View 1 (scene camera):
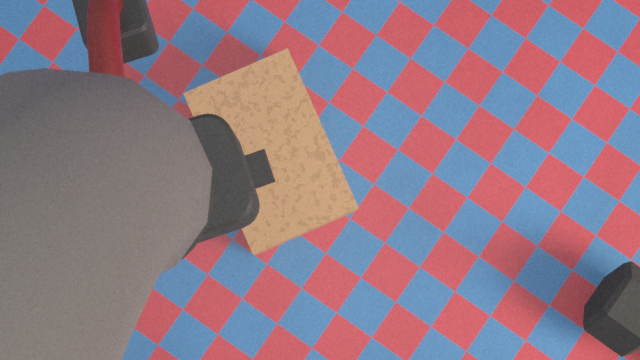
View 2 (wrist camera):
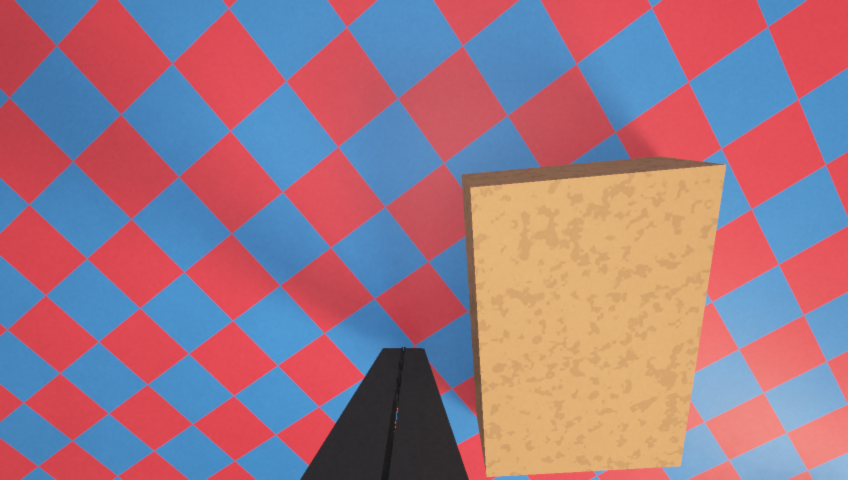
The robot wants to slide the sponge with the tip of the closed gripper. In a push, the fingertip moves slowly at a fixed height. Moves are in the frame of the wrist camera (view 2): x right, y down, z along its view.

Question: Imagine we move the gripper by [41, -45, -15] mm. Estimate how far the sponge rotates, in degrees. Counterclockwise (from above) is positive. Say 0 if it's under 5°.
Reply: -27

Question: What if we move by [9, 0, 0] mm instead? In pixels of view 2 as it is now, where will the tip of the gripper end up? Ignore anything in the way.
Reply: [428, 352]

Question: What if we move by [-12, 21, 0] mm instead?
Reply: [372, 406]
